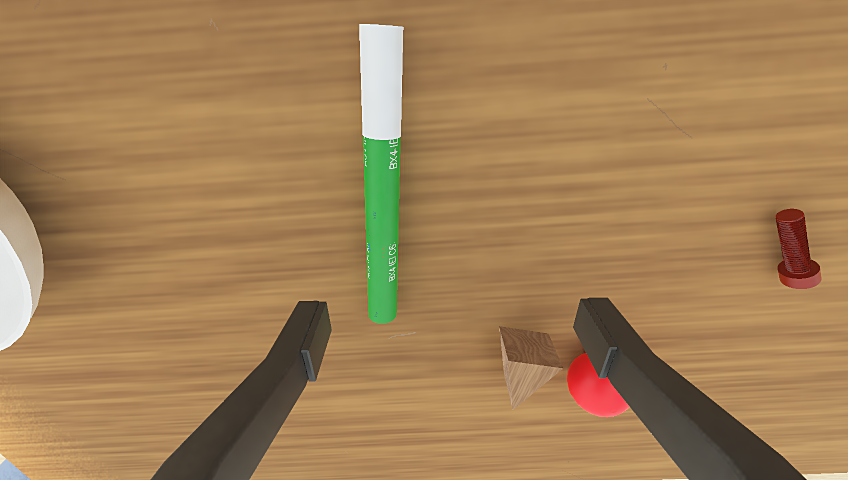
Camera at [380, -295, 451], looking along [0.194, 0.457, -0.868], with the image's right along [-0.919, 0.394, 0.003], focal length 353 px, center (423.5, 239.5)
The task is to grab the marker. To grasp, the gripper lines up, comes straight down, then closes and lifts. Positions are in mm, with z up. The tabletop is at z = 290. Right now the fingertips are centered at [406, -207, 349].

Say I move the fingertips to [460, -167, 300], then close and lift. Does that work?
No.

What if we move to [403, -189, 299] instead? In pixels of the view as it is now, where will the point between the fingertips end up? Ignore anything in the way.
[462, 271]

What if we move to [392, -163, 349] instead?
[521, 377]
